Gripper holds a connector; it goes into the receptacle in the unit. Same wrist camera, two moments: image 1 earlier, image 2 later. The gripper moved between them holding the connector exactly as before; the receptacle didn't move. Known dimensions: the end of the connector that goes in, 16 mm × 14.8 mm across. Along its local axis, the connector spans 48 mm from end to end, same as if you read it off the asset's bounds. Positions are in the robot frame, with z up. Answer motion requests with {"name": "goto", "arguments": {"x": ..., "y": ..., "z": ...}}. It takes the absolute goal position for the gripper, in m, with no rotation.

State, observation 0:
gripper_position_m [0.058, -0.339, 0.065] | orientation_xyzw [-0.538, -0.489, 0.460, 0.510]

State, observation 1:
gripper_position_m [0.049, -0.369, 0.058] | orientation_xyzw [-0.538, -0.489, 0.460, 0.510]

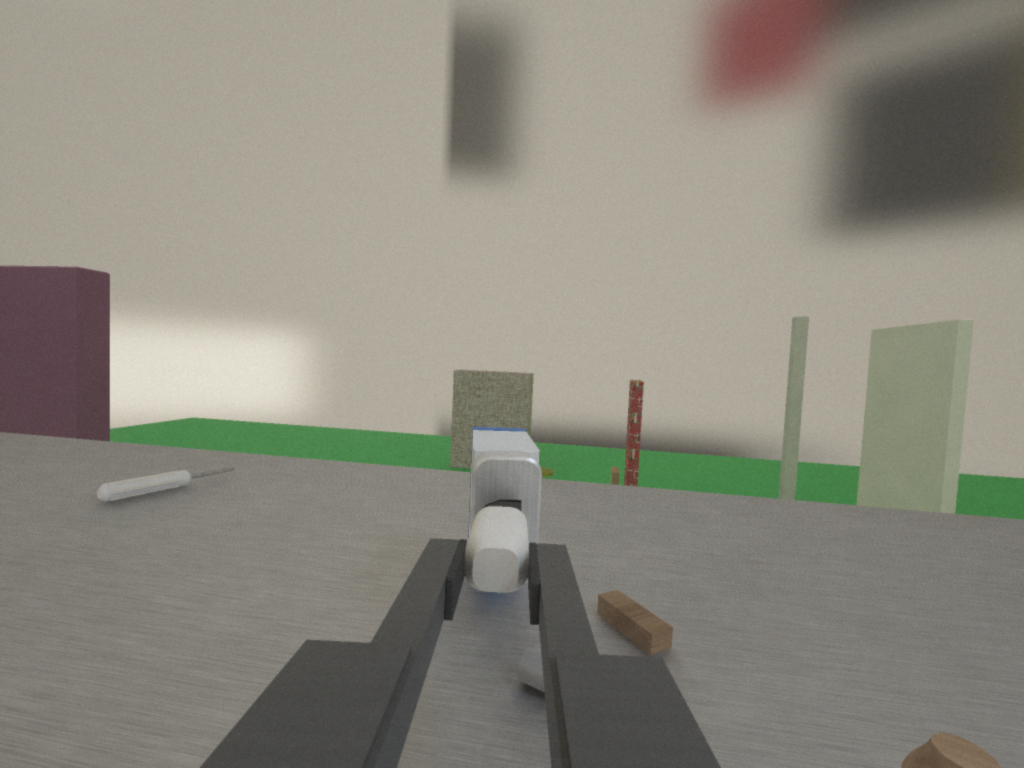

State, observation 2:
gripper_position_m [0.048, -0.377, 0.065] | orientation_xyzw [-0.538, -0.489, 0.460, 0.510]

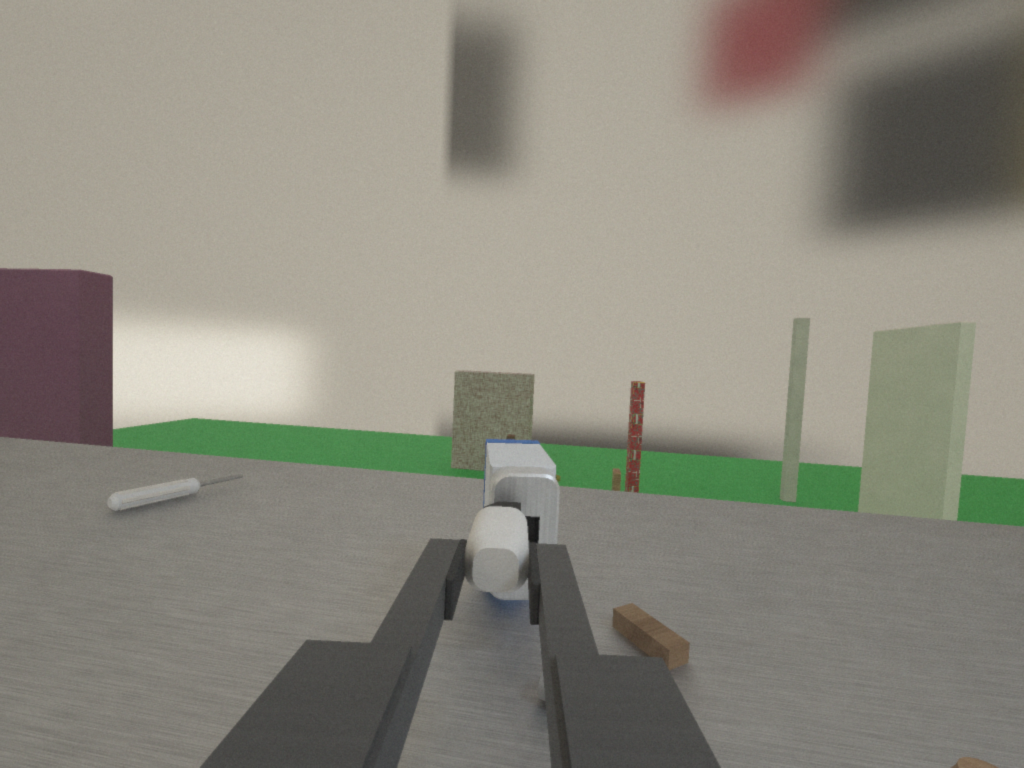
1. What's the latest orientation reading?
[-0.538, -0.489, 0.460, 0.510]
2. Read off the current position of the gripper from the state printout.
[0.048, -0.377, 0.065]
